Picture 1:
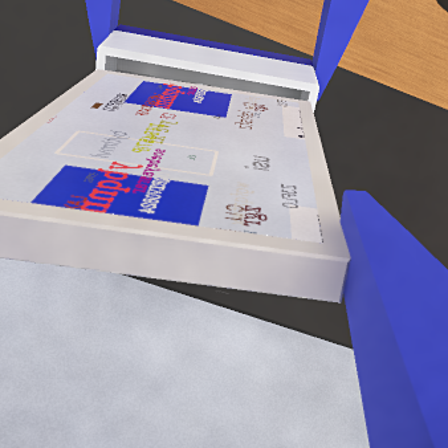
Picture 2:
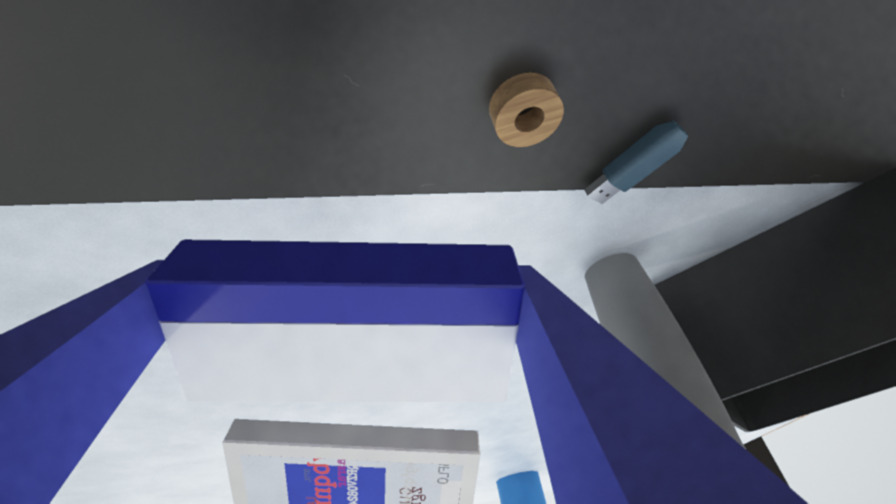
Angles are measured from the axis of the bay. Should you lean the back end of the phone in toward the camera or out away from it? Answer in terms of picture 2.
away

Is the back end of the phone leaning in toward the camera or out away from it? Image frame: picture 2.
toward

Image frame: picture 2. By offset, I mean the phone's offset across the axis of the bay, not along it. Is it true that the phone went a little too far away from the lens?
No

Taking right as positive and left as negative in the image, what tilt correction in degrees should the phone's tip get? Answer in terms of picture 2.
-3°

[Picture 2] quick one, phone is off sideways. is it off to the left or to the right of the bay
to the left
